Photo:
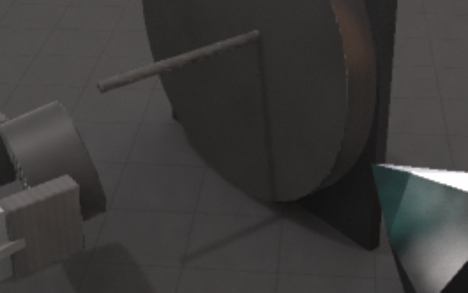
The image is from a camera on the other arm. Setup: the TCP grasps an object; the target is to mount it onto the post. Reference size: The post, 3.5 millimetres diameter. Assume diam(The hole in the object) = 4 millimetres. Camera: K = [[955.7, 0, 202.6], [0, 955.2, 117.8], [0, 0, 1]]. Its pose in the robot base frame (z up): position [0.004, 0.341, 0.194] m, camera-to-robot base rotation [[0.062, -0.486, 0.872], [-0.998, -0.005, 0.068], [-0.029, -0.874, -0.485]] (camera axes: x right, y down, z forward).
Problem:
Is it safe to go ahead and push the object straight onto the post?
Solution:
Not yet. Swing the object's rear end 4° toward the top of the picture and 16° nearer to the camera, pivoting on its leading end. Shift the object 17.3 mm toward the top of the picture and 11.1 mm nearer to the camera. Then push it straight on.
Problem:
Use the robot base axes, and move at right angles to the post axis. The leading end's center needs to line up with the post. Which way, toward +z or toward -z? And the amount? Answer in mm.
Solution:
20.6 mm +z
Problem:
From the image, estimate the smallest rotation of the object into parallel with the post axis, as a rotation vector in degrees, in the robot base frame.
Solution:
[9, 8, 11]
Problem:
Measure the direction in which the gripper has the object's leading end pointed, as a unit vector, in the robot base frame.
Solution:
[0.46, -0.86, 0.21]
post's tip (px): (99, 87)
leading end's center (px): (82, 155)
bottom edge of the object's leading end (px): (106, 210)
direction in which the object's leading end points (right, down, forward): [0.88, -0.40, 0.24]
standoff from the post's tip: 7.6 mm
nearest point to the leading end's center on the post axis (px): (76, 95)
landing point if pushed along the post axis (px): (104, 147)
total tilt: 16°
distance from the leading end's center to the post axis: 20.6 mm
